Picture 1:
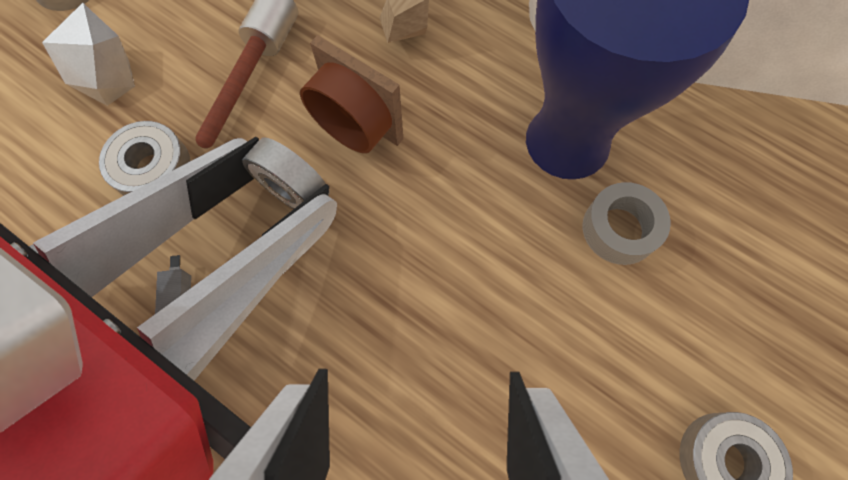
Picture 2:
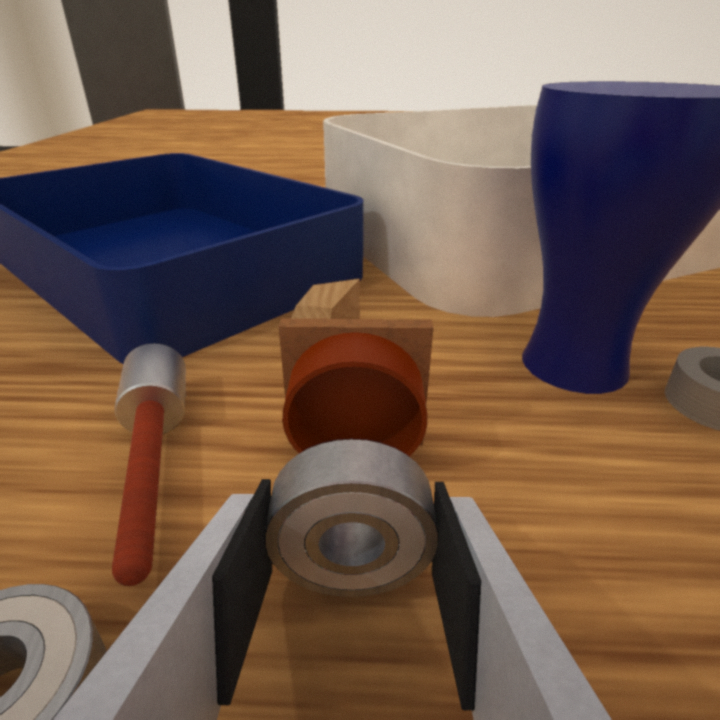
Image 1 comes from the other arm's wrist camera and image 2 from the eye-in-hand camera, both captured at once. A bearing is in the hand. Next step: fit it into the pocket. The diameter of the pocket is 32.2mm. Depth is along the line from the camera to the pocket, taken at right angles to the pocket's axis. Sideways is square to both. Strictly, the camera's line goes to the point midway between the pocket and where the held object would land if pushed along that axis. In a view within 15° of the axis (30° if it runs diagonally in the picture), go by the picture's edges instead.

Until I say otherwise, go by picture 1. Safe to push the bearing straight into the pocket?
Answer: Yes. It's lined up and straight, so push it straight in.
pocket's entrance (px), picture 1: [335, 121]
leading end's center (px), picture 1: [295, 167]
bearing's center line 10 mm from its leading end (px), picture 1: [278, 187]
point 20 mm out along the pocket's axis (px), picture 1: [302, 159]
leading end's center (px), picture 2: [351, 500]
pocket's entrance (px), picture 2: [354, 422]
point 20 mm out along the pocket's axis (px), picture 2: [352, 484]
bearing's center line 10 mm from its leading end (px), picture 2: [351, 542]
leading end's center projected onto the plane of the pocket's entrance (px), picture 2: [354, 422]
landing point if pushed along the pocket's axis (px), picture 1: [335, 121]
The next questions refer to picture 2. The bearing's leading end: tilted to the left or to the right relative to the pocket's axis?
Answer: left
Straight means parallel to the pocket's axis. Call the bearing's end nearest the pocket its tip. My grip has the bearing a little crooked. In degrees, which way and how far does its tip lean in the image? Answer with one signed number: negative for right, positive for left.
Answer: 1.6°
